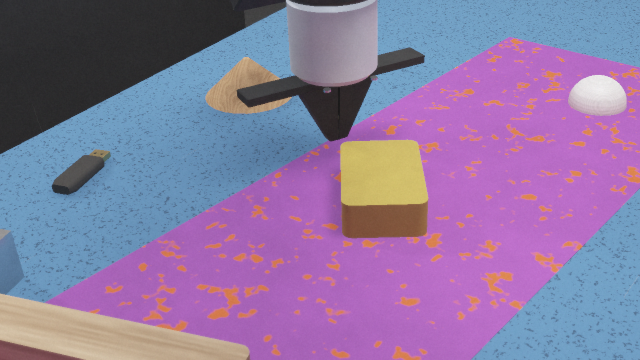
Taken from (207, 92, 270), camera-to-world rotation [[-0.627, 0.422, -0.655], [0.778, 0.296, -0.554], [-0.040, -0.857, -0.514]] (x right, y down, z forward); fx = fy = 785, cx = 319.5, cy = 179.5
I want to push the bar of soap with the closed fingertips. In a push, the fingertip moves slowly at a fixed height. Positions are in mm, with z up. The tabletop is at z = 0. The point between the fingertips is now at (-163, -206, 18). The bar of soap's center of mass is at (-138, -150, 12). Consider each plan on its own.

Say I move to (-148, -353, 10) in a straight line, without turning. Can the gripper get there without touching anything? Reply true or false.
true

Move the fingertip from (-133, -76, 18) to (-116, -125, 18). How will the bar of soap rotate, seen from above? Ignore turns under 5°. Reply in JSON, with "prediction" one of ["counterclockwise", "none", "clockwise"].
{"prediction": "clockwise"}

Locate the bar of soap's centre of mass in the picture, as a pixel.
(381, 186)
